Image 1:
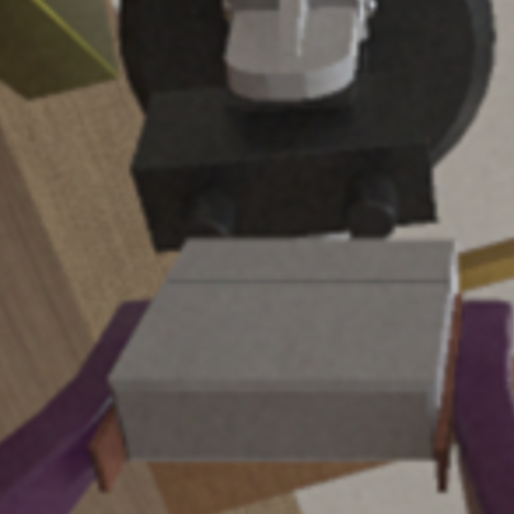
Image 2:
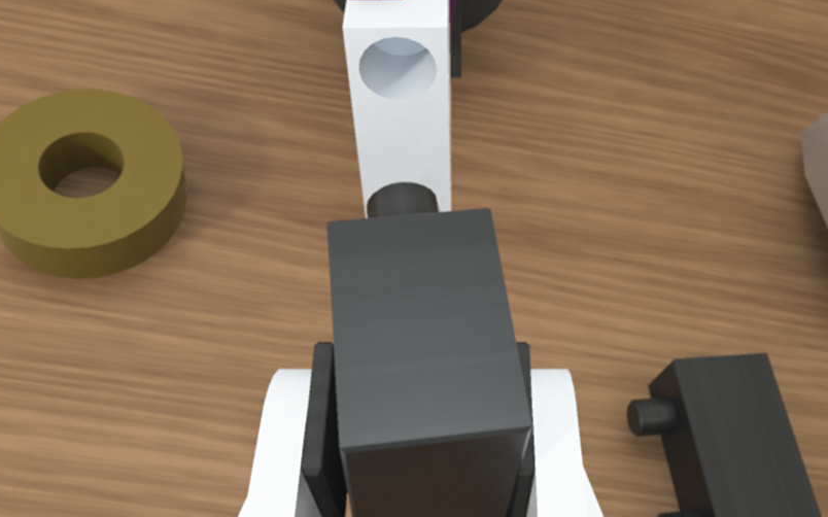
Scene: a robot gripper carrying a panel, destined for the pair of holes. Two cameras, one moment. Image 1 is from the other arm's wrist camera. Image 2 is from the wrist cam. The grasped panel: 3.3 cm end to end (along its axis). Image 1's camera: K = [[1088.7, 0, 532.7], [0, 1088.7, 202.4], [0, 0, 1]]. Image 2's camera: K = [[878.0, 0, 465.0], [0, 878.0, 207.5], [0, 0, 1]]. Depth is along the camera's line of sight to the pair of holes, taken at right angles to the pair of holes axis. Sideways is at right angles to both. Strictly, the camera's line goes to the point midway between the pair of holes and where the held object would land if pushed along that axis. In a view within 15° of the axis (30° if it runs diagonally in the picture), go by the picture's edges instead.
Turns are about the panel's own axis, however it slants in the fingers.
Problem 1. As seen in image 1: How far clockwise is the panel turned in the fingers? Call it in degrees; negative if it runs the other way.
-3
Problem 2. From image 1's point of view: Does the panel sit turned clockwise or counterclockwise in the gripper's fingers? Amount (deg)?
Counterclockwise, 3 deg
